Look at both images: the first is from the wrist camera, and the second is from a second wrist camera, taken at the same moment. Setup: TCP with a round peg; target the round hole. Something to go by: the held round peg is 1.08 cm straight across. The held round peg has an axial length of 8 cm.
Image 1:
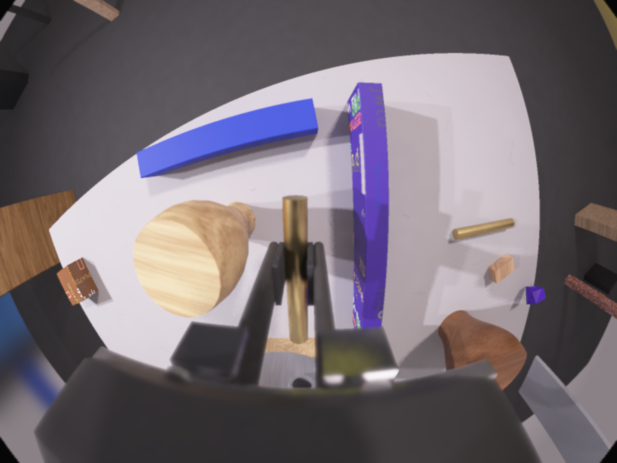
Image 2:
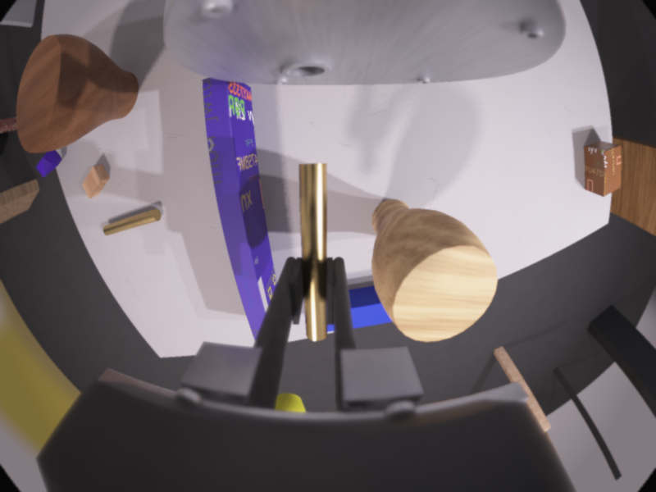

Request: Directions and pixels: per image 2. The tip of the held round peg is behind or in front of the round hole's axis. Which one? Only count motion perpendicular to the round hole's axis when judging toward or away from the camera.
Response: behind
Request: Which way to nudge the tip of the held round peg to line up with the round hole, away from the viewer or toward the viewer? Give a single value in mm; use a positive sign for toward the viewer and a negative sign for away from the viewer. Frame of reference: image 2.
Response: +9.8
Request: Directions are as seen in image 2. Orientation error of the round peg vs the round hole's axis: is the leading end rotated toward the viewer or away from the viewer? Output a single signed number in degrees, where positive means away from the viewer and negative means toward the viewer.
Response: +4
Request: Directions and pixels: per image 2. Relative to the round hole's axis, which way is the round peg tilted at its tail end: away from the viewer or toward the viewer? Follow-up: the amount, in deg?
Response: toward, 4 degrees
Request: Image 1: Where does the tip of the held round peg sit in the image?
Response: (298,337)
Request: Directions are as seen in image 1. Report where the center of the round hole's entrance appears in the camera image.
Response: (302,384)
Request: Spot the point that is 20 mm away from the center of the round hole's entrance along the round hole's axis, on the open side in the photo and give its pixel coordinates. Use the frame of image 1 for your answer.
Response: (299,364)
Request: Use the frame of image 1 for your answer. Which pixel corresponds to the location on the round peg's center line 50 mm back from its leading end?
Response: (296,261)
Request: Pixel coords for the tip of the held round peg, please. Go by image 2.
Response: (312,163)
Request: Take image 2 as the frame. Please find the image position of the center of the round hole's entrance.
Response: (306,71)
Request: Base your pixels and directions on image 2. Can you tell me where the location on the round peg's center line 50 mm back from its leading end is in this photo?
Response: (315,281)
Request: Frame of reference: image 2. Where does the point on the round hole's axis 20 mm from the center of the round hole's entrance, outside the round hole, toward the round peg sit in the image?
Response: (309,127)
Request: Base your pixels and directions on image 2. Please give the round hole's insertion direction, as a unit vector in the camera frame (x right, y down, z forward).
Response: [-0.05, -0.91, -0.41]
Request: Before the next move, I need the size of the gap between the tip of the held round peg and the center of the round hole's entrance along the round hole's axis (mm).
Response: 33.4 mm
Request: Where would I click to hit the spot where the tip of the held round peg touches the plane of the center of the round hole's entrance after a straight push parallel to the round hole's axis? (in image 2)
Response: (307,78)
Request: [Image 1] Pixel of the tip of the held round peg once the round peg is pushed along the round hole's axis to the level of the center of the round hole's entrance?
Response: (302,373)
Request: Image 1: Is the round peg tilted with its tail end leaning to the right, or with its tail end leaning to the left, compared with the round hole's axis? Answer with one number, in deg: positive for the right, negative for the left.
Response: +3
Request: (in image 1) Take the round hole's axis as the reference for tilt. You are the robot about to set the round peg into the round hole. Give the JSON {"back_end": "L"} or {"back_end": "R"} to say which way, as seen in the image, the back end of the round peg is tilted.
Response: {"back_end": "R"}
